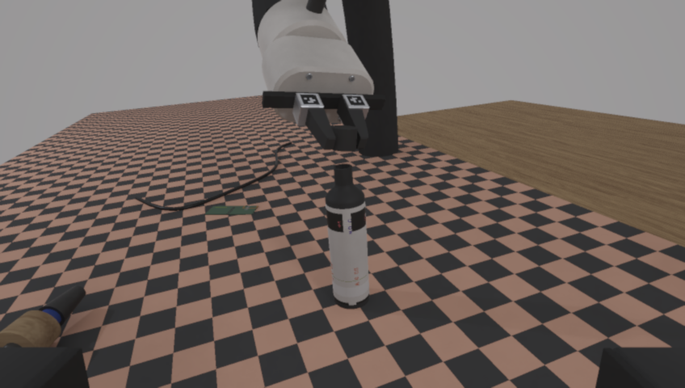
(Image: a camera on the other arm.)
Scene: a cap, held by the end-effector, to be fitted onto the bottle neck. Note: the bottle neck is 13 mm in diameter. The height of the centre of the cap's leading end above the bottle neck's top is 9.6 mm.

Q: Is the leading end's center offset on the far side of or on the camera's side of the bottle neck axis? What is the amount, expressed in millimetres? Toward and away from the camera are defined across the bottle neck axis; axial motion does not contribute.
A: Hard to tell from this view: probably between 8.0 mm to the far side and 18.0 mm to the far side. I'd look again from closer, or from another side.
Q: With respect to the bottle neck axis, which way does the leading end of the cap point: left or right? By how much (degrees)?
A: left, 7 degrees
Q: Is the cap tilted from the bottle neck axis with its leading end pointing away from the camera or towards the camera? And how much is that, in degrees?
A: towards, 3 degrees
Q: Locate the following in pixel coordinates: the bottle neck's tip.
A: (342, 166)
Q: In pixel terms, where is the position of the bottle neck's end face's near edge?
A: (343, 169)
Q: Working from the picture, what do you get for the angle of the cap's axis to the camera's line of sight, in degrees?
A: 78 degrees
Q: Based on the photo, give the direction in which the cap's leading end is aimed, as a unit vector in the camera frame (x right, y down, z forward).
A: [-0.06, 0.95, 0.32]
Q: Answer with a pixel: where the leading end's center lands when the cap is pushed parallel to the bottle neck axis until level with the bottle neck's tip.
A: (343, 161)
